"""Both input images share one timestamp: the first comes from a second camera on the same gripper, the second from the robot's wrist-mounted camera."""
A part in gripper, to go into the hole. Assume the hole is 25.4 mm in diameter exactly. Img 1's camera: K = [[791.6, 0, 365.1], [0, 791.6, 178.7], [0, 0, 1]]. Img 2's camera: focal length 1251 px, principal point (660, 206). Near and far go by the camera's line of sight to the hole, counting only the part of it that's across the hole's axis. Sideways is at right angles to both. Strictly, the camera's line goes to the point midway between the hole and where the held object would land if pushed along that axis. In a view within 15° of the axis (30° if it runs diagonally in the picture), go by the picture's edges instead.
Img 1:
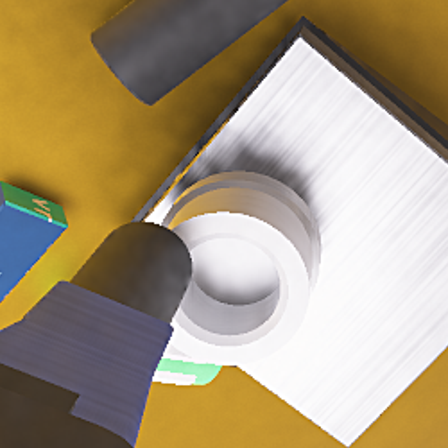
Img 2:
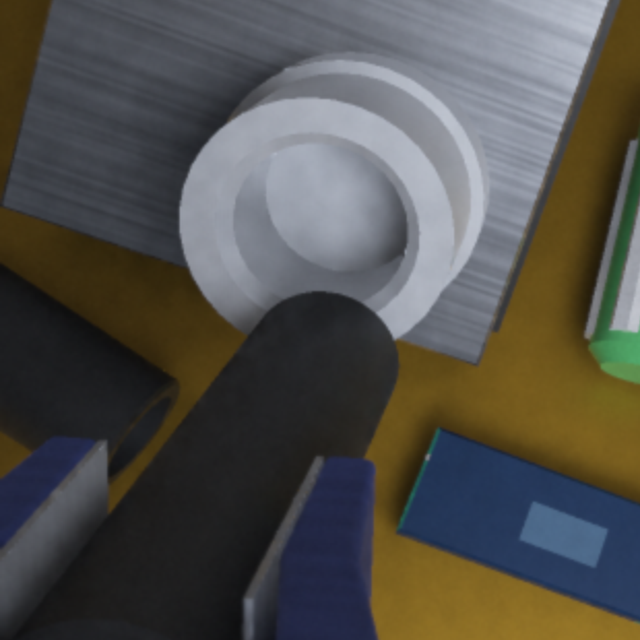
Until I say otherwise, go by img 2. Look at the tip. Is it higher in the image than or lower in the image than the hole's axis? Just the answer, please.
Lower

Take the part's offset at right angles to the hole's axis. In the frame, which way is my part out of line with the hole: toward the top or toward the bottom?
bottom

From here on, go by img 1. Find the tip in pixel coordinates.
(145, 265)

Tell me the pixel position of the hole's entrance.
(226, 291)

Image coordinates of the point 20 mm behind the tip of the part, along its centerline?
(121, 302)

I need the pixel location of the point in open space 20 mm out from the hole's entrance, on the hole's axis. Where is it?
(213, 330)

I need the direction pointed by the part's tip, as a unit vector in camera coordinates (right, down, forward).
[-0.02, -0.28, 0.96]

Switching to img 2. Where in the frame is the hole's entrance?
(317, 231)

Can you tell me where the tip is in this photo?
(324, 361)

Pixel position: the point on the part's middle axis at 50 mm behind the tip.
(217, 541)

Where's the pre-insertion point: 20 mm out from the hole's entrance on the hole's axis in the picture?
(280, 277)

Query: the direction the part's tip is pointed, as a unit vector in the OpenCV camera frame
[-0.02, -0.28, 0.96]

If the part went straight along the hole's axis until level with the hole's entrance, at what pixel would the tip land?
(326, 358)

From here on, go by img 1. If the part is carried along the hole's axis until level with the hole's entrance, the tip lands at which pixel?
(146, 264)
